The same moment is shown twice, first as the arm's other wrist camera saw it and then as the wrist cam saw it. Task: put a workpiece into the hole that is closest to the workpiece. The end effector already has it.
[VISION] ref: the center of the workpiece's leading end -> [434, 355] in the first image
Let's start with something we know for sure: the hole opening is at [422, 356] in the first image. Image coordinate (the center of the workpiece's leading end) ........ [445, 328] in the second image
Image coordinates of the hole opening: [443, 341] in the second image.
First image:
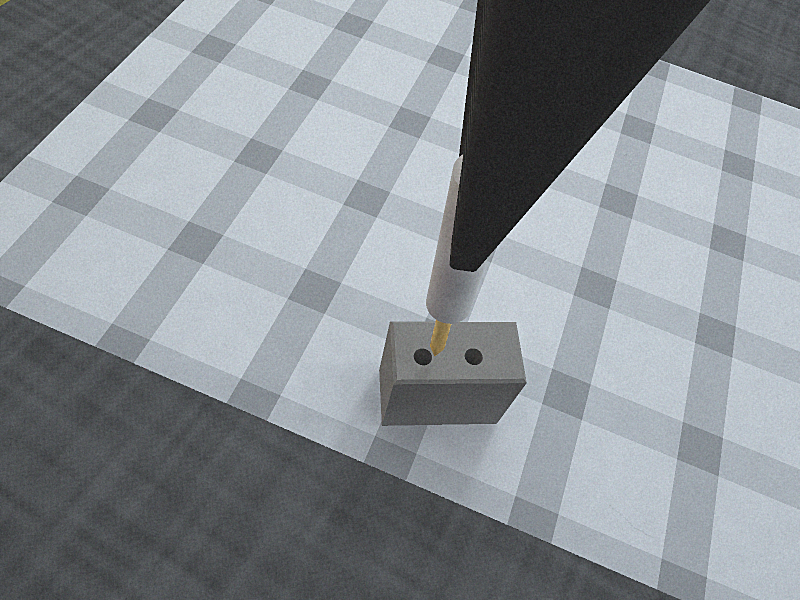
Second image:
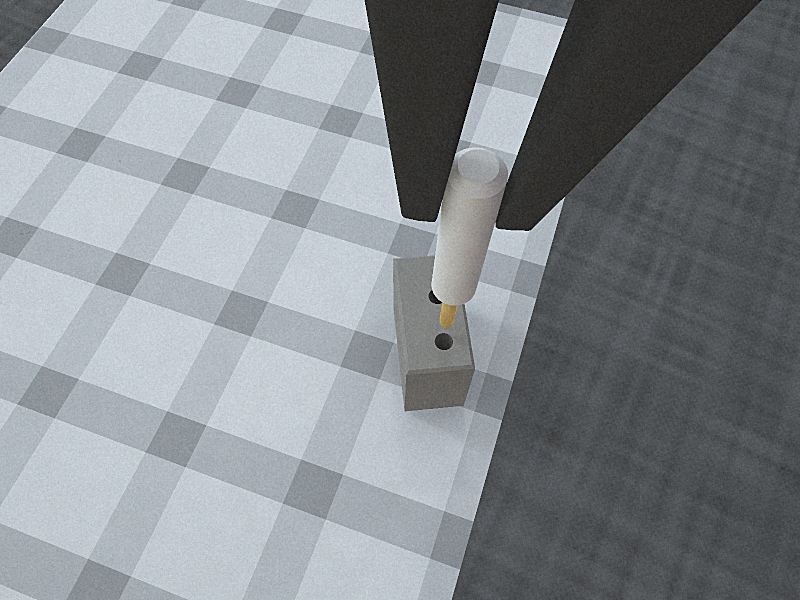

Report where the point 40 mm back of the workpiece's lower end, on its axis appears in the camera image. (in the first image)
[453, 285]
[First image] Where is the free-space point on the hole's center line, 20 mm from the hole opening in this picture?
[433, 326]
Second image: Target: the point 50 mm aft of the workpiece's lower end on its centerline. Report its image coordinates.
[461, 250]
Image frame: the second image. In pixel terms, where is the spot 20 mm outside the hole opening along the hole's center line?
[448, 313]
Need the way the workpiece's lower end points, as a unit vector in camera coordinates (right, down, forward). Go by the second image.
[-0.02, 0.42, 0.91]
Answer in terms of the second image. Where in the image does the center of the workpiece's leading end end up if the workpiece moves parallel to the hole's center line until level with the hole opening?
[444, 331]
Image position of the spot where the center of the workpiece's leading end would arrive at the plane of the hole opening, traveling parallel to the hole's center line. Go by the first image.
[433, 358]
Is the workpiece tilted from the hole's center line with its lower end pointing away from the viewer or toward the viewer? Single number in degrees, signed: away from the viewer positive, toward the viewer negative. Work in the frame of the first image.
1.2
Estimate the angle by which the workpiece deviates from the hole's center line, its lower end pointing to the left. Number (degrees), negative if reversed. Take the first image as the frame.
-2.8
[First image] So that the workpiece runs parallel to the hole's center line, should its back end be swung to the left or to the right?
Right
